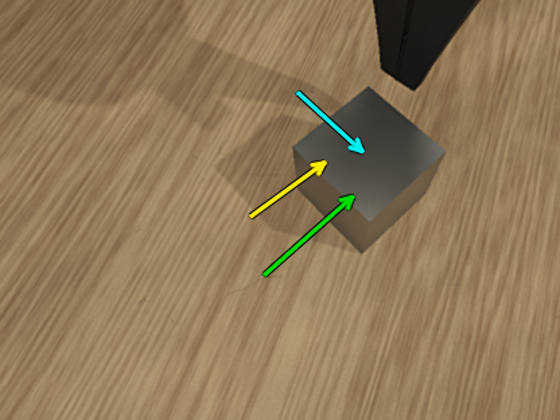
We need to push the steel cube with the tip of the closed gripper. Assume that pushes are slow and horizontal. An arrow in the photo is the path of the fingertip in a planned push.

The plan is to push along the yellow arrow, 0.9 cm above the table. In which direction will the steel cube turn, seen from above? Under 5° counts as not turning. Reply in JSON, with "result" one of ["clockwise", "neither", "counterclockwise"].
{"result": "clockwise"}
